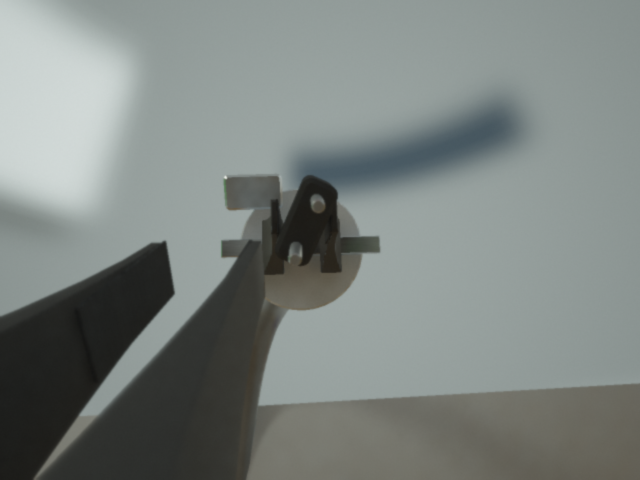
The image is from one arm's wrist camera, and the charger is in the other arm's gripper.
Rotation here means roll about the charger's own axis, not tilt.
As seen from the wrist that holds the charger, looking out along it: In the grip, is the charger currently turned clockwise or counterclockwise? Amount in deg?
counterclockwise, 24 degrees

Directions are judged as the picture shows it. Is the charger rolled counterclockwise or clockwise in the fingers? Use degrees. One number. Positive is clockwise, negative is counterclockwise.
+24
